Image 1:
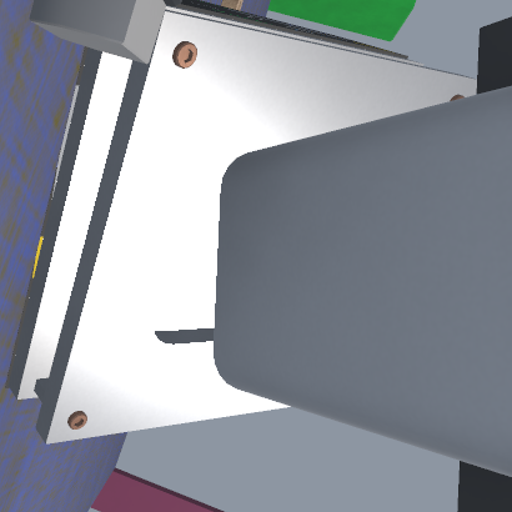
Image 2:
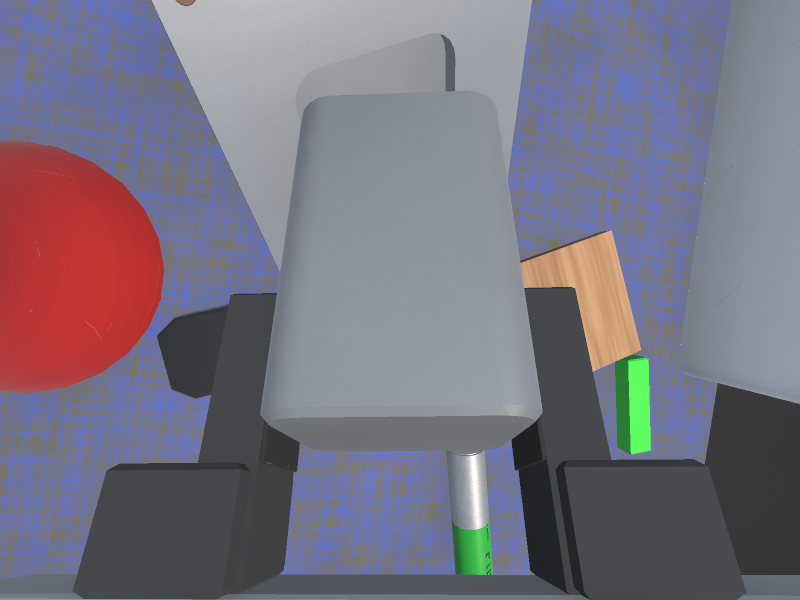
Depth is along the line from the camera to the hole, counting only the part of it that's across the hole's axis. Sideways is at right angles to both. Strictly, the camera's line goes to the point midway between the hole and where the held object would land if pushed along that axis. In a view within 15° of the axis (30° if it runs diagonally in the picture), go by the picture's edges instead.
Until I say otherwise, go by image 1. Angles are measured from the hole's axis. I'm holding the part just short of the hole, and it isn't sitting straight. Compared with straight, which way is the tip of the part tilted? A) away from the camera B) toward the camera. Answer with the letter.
A

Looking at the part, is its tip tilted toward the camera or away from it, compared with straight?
away

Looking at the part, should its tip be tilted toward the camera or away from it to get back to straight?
toward

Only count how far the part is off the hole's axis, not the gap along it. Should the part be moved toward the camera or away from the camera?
away from the camera

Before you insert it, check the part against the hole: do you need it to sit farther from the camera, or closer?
Farther

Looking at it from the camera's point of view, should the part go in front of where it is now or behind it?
behind

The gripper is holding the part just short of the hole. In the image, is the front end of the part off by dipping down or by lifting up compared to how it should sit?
down

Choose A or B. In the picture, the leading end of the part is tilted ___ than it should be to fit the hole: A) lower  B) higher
A

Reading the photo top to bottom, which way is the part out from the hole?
Toward the top

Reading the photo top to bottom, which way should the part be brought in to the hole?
Toward the bottom
